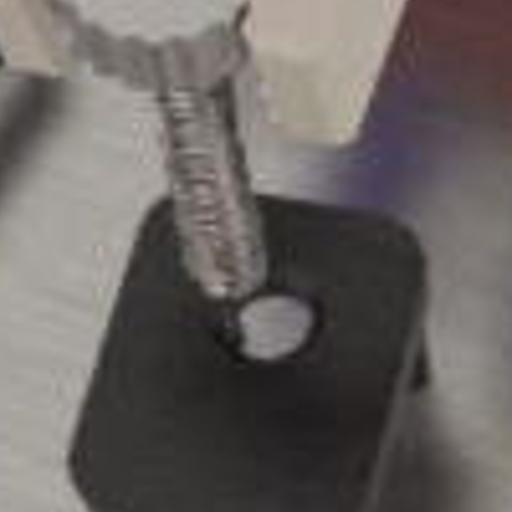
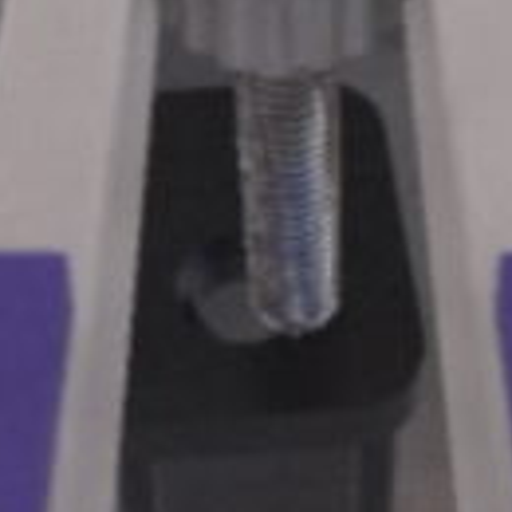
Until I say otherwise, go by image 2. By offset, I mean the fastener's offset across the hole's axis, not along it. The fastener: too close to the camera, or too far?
Too close
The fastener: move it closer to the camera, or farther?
Farther
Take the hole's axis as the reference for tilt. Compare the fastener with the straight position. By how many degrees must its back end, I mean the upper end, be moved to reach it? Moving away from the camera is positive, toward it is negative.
+5°
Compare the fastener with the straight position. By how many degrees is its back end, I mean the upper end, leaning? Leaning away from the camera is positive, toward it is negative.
-5°
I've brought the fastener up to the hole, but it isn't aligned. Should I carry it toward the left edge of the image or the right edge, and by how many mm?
The left edge, 6 mm
